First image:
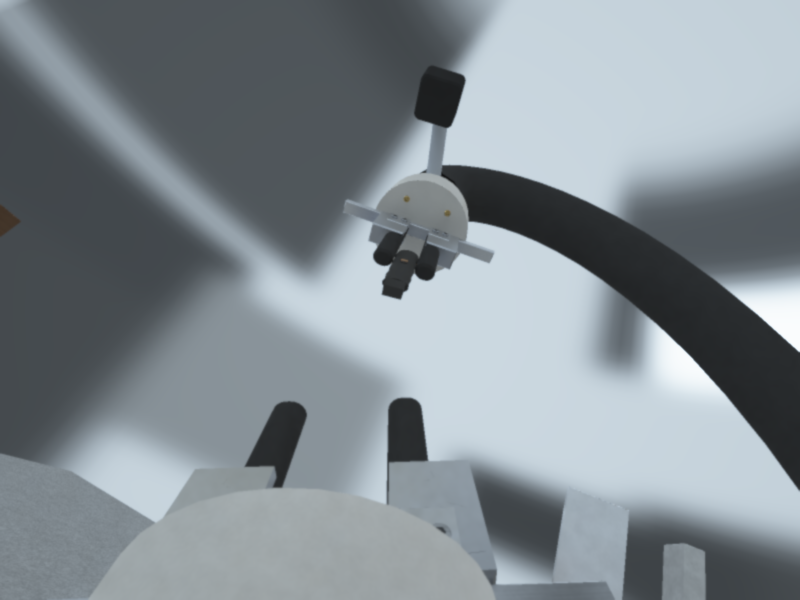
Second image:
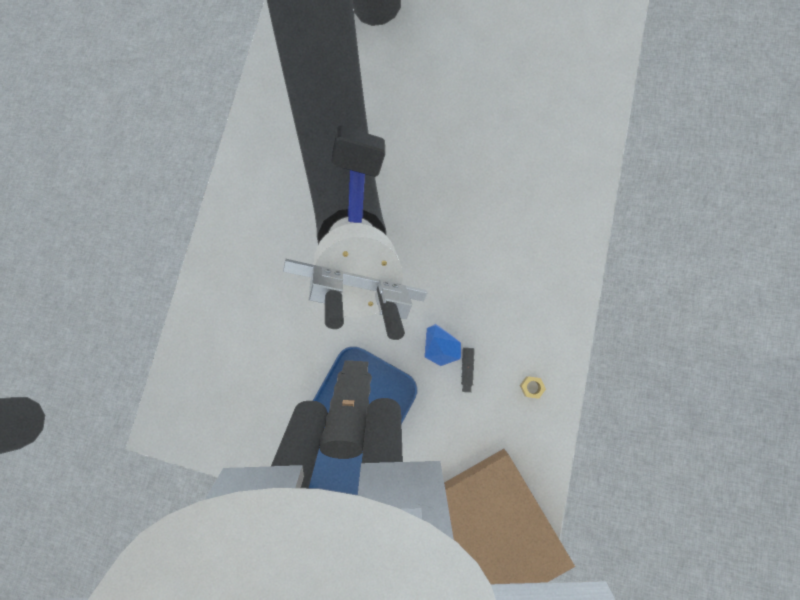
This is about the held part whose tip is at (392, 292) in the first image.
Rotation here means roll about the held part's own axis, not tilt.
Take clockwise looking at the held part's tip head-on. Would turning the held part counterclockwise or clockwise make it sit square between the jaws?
Clockwise

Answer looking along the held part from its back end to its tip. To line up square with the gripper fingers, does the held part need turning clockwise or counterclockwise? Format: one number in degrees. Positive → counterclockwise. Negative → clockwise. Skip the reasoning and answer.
5.7

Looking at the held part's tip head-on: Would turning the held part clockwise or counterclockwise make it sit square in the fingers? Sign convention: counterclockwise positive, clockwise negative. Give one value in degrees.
-5.7
